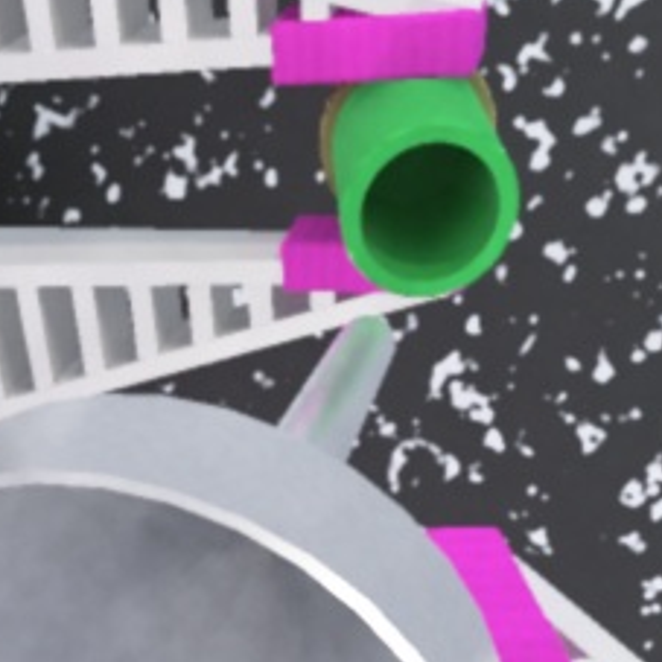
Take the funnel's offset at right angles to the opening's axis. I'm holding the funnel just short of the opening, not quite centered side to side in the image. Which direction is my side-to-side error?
Leftward.
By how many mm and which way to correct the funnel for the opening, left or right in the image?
9.2 mm right
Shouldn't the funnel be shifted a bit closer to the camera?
Yes
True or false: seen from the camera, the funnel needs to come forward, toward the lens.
True
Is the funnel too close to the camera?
No.
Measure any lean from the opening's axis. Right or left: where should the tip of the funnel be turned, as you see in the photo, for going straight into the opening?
left
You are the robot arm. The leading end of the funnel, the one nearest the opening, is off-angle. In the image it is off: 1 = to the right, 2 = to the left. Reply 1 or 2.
1
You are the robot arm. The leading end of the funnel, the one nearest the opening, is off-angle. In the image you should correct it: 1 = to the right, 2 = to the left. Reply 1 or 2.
2
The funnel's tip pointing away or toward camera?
away
